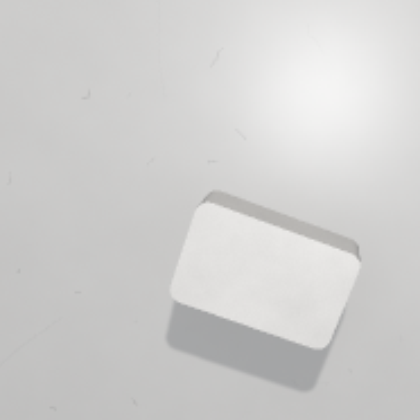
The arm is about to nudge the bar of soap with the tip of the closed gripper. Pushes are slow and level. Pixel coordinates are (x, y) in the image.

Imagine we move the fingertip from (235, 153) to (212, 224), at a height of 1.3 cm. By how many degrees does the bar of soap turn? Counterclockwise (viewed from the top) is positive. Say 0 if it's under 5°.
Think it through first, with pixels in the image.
In the image, it goes mostly down.
The center of mass is at (267, 270).
The push's line passes left of the center of mass.
Pushing down, left of the center of mass, turns it counterclockwise.
Answer: 17
